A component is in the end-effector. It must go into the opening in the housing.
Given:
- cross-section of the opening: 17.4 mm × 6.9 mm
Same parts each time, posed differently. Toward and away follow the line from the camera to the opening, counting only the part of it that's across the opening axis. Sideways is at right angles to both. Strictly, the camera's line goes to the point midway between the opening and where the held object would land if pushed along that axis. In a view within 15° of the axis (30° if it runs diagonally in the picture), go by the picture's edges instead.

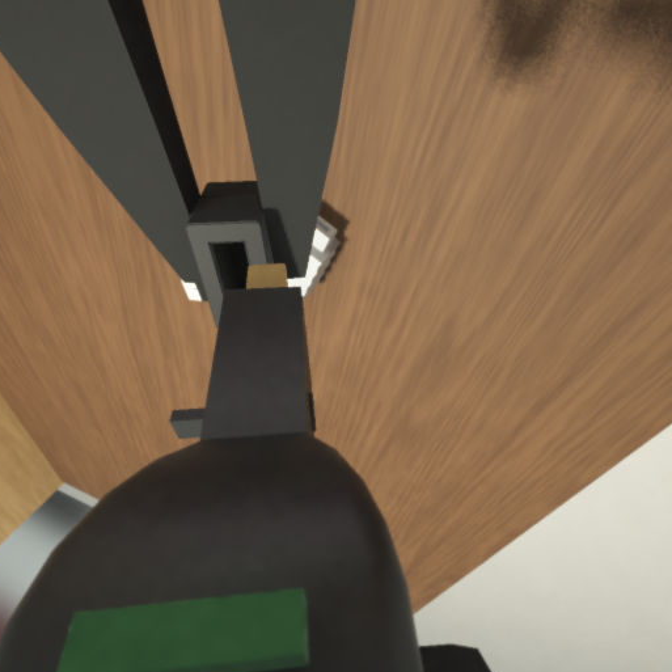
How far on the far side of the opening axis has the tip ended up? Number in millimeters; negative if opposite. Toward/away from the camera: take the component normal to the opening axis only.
-10.7

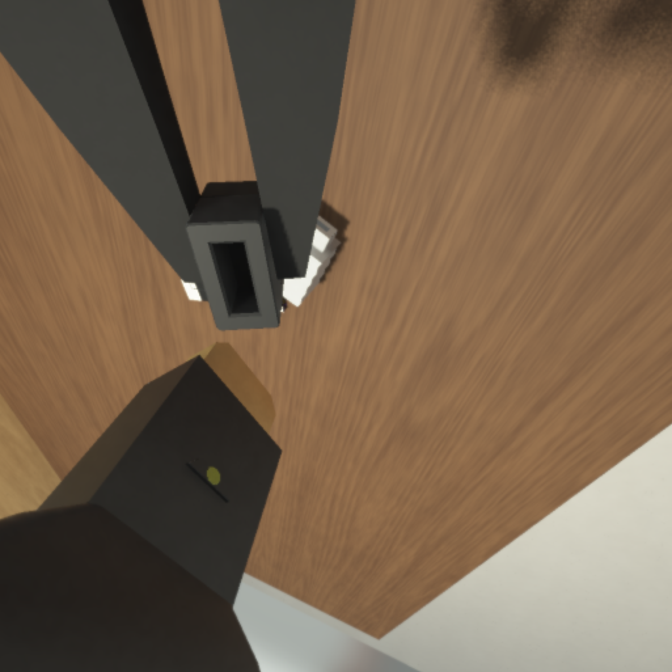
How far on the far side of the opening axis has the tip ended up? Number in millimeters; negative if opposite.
0.6

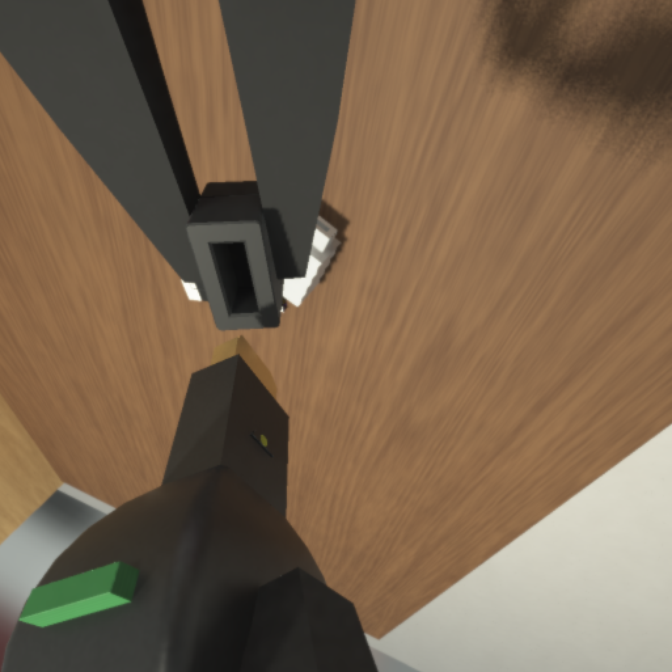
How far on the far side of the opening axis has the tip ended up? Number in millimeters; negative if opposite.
13.9

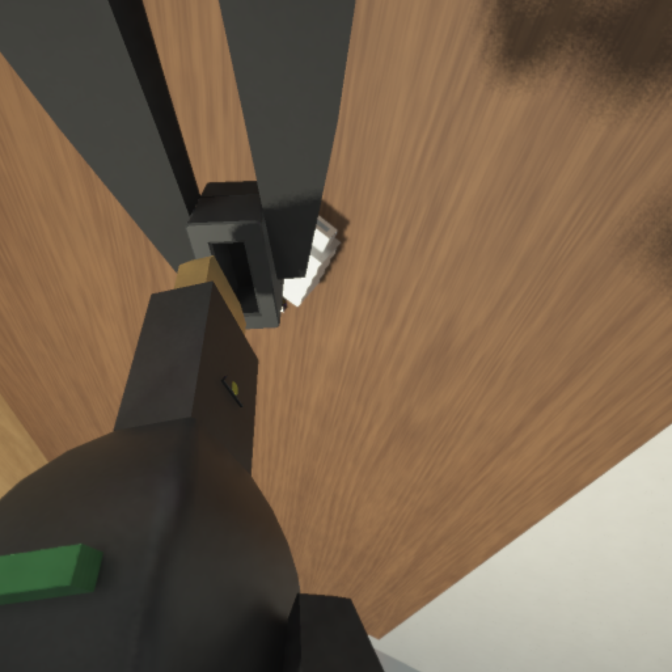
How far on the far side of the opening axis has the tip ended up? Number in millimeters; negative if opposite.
-3.0
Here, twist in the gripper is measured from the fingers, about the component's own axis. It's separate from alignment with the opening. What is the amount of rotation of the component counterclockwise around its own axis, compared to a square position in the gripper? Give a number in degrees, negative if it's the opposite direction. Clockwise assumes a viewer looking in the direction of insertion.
30

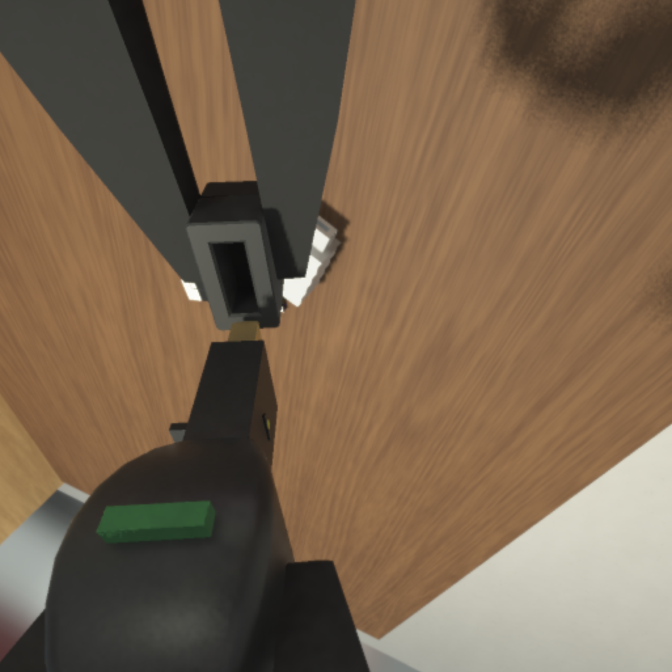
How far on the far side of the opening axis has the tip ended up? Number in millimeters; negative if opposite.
14.7
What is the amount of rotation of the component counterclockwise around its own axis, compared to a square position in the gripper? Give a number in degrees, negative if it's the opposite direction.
-4

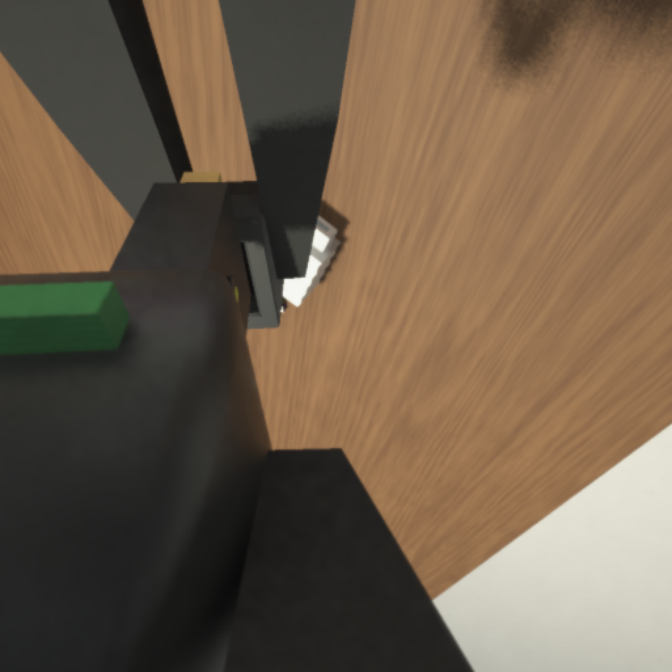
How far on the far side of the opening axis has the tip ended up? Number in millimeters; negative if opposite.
-14.7
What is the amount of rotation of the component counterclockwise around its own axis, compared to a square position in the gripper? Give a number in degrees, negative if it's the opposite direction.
1

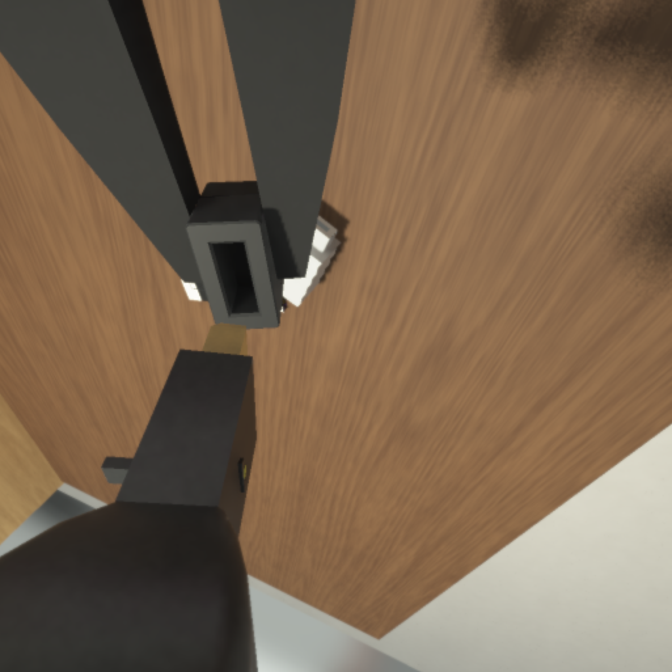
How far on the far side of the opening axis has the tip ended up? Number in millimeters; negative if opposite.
1.7

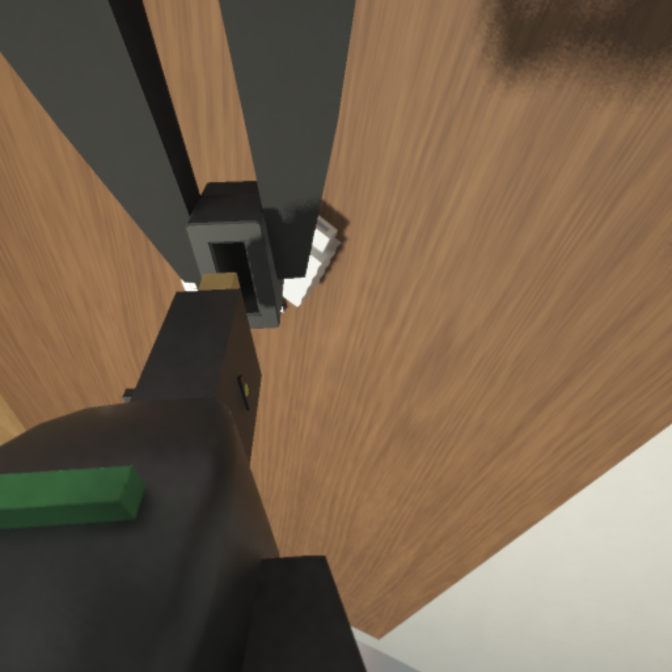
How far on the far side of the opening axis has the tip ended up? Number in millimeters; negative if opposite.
0.0
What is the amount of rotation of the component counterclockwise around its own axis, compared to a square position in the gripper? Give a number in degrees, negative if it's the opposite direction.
0
